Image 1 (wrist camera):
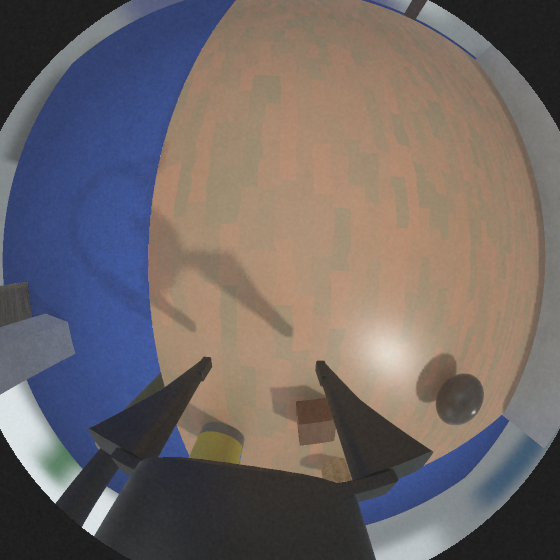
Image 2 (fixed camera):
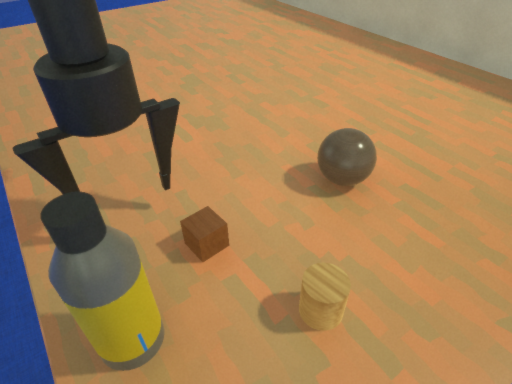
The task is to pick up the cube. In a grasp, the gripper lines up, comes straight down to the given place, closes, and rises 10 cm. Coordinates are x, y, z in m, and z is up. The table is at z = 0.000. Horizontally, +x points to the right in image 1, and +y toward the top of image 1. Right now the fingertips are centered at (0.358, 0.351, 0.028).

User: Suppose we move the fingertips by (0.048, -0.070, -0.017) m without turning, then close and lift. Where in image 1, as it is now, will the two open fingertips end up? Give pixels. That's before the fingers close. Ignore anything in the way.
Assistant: (278, 417) and (354, 411)

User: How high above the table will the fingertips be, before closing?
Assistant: 0.011 m

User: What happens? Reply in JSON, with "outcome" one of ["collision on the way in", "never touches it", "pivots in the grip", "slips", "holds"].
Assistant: {"outcome": "holds"}

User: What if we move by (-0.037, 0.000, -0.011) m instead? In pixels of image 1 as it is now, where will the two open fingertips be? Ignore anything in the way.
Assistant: (175, 351) and (264, 359)

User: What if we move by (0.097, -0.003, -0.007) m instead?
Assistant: (341, 361) and (417, 351)
